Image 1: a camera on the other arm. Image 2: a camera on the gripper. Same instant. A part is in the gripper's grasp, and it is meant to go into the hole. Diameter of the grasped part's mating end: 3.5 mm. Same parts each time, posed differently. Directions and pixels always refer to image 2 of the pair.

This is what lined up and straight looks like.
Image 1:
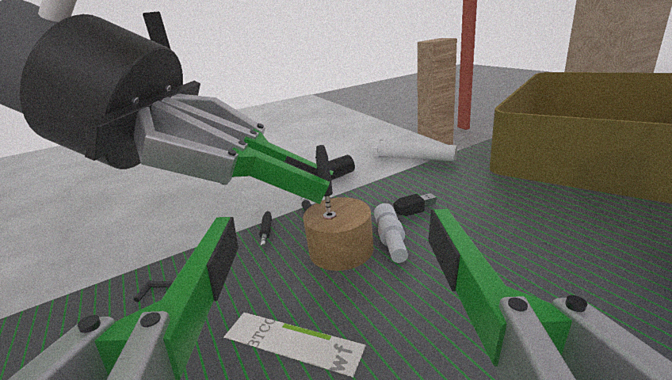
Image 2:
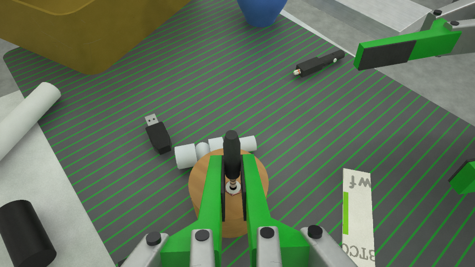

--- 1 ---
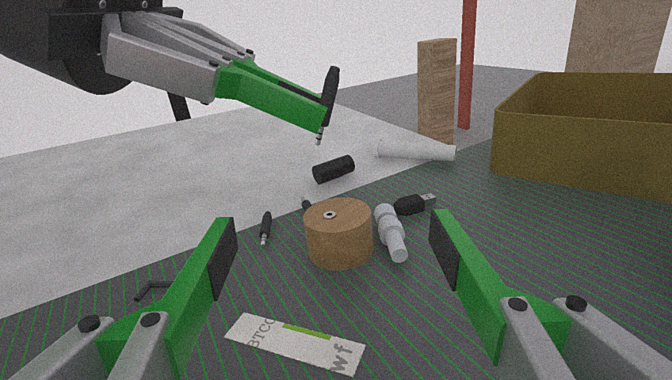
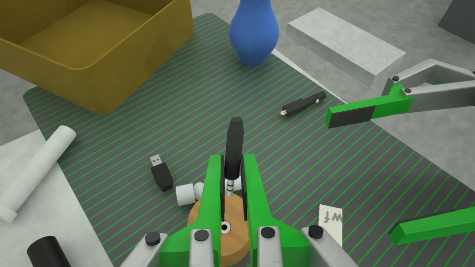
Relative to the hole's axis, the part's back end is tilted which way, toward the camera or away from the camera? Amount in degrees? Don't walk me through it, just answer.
away, 20 degrees
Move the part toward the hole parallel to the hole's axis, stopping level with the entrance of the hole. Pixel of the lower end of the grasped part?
x=231, y=228
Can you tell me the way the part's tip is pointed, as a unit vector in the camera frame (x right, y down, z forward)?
[-0.09, 0.85, 0.53]

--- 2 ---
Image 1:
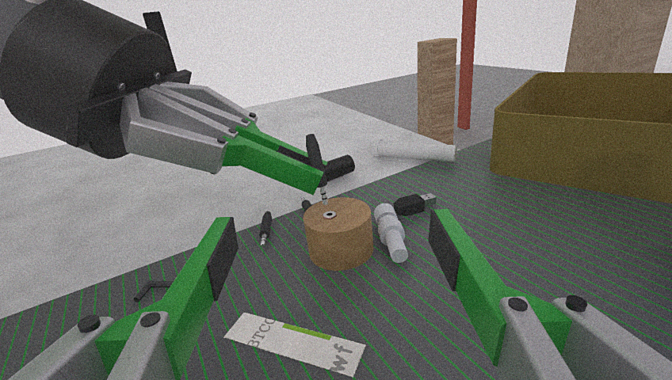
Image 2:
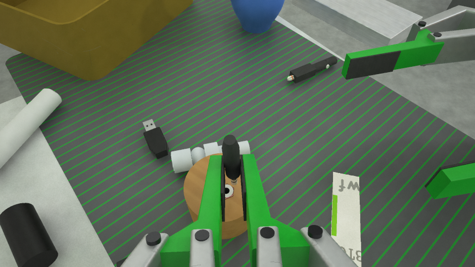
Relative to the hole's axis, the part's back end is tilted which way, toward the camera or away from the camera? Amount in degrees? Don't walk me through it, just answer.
toward, 5 degrees
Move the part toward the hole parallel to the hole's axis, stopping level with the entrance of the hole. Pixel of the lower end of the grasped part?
x=234, y=191
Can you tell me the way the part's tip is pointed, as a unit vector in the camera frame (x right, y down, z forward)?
[0.03, 0.53, 0.85]

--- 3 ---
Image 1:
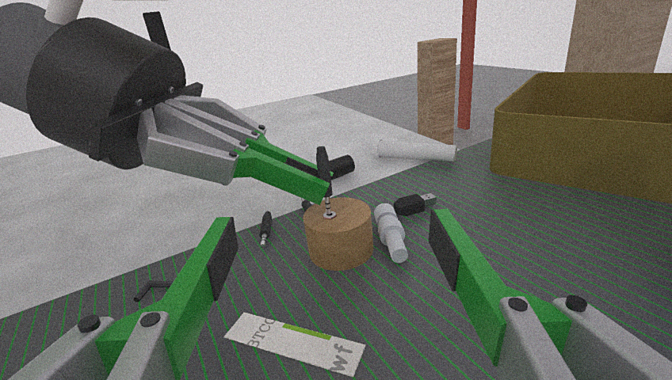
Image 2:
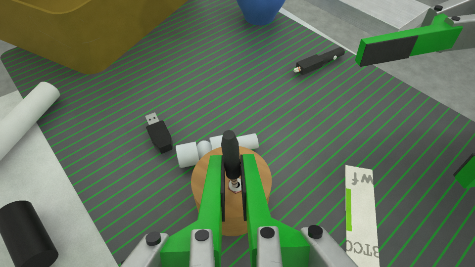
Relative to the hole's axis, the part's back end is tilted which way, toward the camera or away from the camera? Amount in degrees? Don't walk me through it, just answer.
0 degrees
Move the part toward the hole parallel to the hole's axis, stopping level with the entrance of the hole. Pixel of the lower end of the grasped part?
x=234, y=185
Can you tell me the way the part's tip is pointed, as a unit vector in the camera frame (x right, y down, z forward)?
[0.05, 0.61, 0.79]

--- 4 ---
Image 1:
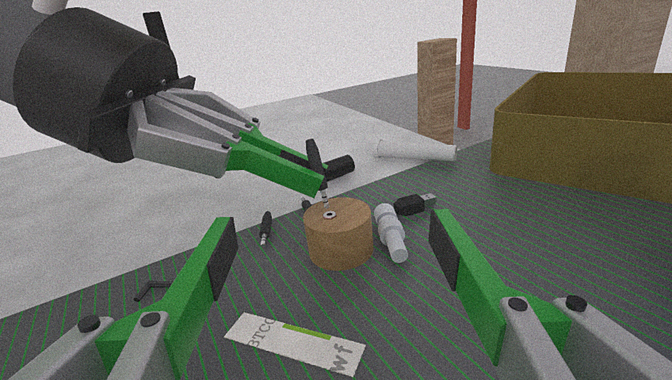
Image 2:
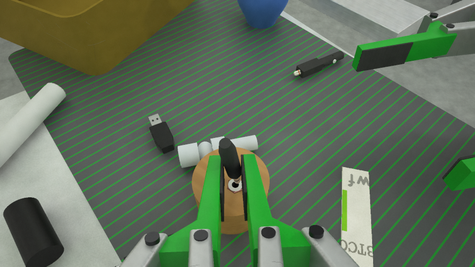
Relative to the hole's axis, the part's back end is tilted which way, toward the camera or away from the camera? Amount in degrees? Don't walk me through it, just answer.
toward, 8 degrees
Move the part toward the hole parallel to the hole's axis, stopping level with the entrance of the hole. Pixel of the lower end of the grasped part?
x=237, y=185
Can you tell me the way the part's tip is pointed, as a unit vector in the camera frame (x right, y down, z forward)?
[0.11, 0.48, 0.87]
